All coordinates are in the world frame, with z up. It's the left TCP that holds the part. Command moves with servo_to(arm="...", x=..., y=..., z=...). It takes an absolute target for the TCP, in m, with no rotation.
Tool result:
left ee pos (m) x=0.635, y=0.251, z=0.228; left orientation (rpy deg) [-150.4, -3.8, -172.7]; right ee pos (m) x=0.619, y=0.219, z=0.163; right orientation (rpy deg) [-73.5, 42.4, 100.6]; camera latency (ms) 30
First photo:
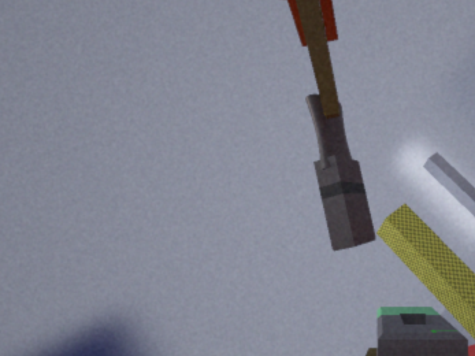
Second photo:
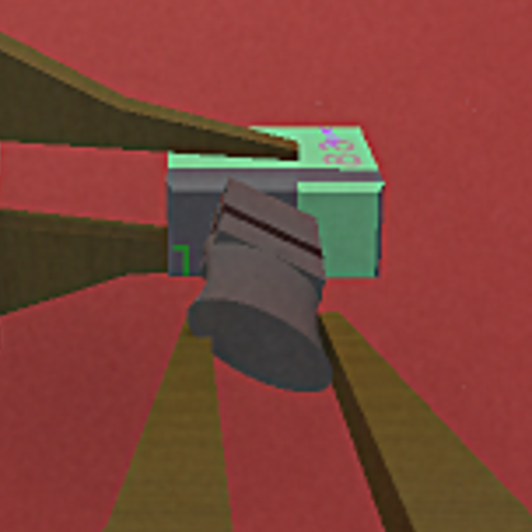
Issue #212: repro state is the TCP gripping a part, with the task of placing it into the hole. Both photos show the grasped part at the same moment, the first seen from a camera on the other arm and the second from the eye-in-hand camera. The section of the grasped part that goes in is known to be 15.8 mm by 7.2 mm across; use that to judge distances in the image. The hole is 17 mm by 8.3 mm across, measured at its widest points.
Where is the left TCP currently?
x=0.635, y=0.251, z=0.228
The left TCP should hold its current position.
servo_to(arm="left", x=0.635, y=0.251, z=0.228)
